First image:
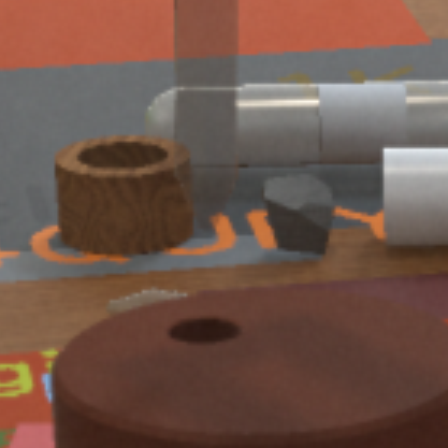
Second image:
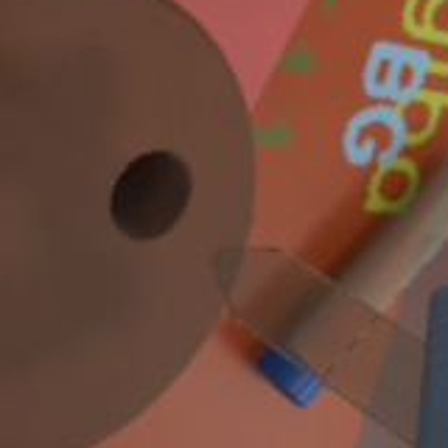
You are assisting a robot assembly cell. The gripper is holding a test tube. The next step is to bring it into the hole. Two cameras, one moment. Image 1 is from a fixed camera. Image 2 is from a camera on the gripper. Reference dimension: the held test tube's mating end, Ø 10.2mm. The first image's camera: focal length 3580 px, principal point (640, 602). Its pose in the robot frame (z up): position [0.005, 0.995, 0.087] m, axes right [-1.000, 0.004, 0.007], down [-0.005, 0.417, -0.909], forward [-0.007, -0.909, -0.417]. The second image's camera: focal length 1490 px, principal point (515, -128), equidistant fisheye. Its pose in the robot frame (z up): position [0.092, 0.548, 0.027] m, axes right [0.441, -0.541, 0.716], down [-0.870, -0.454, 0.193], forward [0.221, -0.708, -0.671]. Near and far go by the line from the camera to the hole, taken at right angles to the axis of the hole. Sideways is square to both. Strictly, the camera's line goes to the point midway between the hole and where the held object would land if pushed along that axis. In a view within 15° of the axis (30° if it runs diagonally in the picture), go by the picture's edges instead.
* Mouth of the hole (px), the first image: (204, 329)
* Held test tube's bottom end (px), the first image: (207, 228)
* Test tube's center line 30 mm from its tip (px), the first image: (205, 53)
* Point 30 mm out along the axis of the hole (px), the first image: (197, 160)
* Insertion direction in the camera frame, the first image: [-0.01, 0.91, 0.42]
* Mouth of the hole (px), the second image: (152, 196)
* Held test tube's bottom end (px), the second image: (218, 255)
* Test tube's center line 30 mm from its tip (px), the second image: (378, 367)
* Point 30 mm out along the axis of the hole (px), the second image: (291, 285)
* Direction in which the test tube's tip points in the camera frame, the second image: [-0.71, -0.23, 0.67]
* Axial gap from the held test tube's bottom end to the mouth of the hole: 18.8 mm
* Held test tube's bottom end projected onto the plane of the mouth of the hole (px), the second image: (136, 201)
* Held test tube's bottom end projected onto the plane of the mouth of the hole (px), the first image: (212, 333)

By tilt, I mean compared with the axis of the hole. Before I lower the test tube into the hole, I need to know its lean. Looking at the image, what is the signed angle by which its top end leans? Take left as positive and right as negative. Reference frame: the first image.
-2°

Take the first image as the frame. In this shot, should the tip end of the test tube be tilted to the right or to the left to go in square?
It should be tilted to the right.

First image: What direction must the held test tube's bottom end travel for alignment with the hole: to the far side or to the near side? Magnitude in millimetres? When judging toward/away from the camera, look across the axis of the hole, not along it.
Far side, 2.2 mm
